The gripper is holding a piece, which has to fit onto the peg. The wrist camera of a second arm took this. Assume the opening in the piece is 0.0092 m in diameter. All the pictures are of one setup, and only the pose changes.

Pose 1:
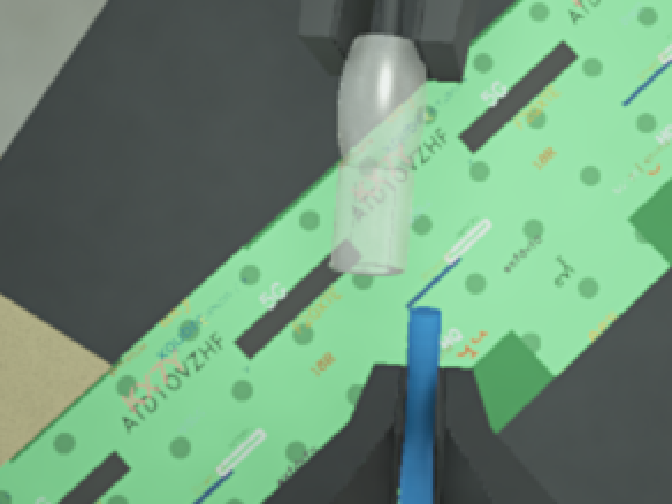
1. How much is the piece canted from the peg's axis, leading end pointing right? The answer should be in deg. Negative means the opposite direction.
-2.4
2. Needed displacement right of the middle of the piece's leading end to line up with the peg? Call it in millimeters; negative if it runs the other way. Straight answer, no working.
14.0
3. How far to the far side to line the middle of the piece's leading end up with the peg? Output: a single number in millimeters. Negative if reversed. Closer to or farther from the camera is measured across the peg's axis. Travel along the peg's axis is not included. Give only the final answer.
9.0
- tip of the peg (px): [425, 311]
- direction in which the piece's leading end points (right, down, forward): [-0.09, 1.00, 0.01]

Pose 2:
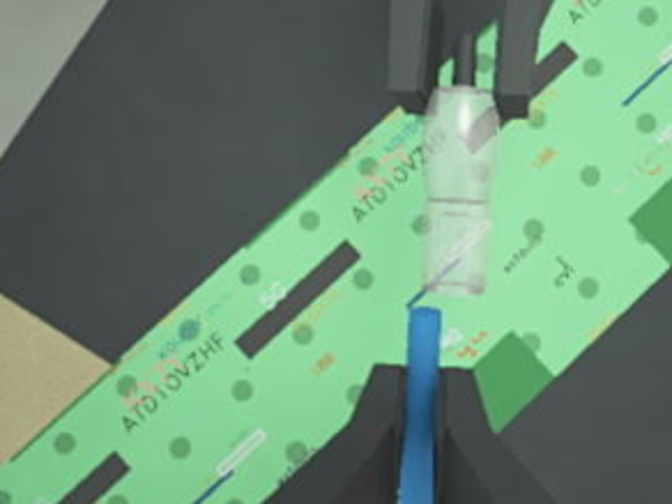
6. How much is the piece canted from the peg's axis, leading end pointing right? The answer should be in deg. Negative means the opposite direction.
0.0
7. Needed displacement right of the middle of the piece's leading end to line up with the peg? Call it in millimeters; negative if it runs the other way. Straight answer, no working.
-6.7
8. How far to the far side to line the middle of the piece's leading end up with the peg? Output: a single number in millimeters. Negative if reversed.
-6.8
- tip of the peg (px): [425, 311]
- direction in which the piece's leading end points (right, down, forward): [-0.05, 1.00, 0.07]

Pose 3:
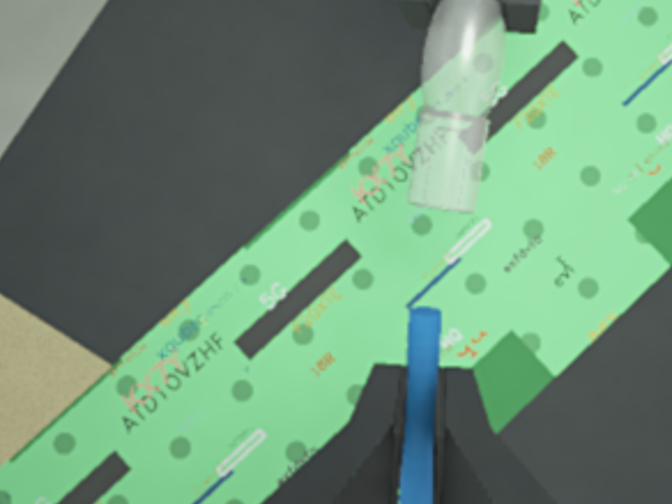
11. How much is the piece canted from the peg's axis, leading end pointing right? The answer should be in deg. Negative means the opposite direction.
-5.9
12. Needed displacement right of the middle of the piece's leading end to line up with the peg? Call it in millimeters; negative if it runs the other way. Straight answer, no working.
-2.5
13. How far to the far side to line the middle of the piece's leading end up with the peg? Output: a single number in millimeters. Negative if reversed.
-2.5
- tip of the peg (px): [425, 311]
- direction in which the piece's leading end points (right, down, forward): [-0.15, 0.99, 0.03]

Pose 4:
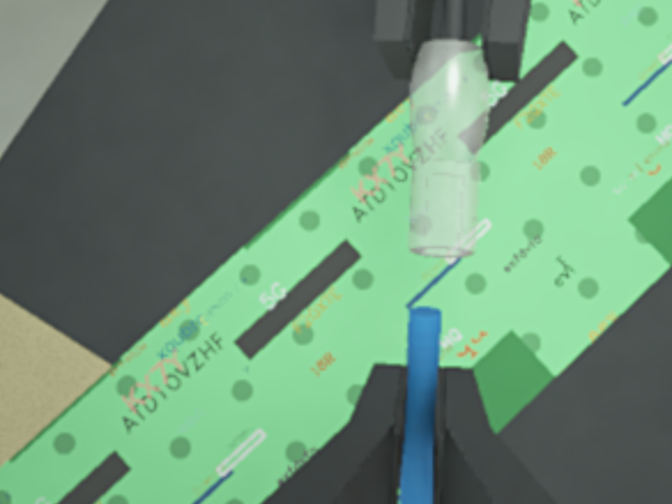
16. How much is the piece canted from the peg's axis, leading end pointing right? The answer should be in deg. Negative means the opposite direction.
0.0
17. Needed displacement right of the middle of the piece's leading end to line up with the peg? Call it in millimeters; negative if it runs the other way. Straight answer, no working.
-3.4
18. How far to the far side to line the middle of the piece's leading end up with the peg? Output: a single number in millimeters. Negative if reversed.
-4.0
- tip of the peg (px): [425, 311]
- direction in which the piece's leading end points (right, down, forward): [-0.05, 1.00, 0.07]

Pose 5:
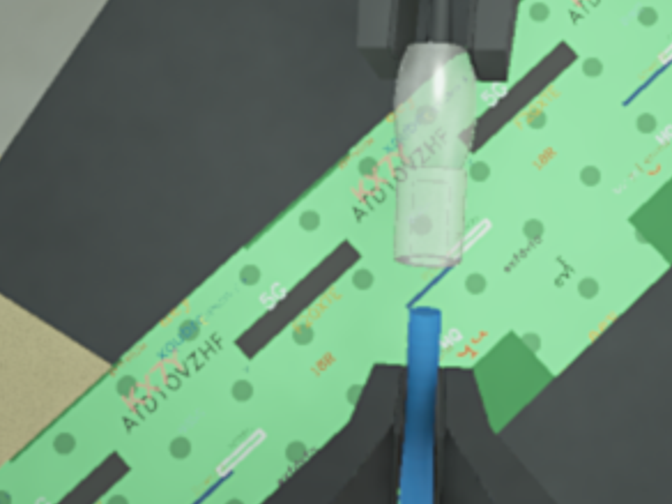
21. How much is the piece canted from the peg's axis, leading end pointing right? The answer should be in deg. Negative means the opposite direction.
0.0
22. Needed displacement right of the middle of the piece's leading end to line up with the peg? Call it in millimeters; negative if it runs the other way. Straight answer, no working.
0.0
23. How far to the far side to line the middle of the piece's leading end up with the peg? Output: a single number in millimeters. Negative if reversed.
0.0
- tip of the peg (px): [425, 311]
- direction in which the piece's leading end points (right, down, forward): [-0.05, 1.00, 0.07]

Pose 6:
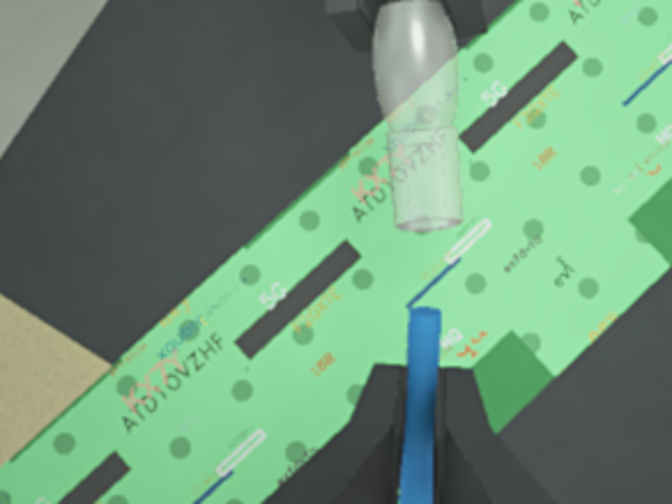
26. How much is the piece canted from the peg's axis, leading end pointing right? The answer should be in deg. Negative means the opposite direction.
7.3
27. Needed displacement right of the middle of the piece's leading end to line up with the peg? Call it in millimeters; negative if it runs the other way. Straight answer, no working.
0.1
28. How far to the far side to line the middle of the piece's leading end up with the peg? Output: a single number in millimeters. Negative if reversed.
-0.1
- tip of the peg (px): [425, 311]
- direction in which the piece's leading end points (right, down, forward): [0.07, 0.99, 0.15]

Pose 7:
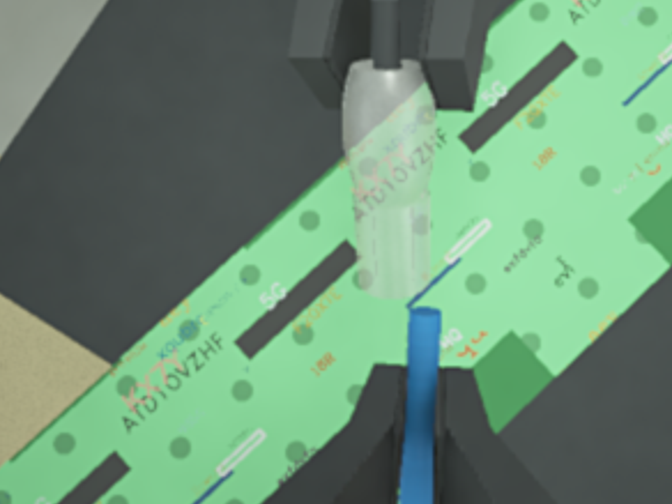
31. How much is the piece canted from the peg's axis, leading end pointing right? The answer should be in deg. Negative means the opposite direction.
3.2
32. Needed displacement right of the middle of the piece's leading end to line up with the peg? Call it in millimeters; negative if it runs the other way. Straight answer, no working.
7.9
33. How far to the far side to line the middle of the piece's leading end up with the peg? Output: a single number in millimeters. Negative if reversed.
2.4
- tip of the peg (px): [425, 311]
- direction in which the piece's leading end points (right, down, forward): [-0.01, 0.91, 0.41]

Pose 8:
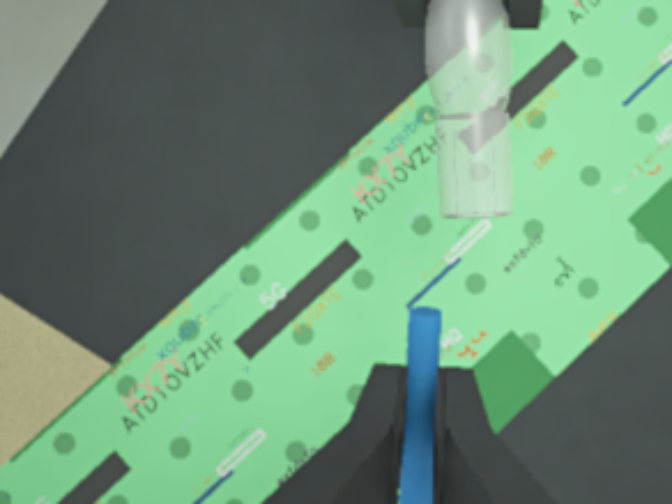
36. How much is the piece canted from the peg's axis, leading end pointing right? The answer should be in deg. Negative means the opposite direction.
6.0
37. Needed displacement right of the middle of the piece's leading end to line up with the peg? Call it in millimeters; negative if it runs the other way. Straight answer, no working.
-11.2
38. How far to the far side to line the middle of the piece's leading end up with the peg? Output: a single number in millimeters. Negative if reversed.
6.3
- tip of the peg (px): [425, 311]
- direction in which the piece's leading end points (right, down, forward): [0.05, 1.00, 0.05]
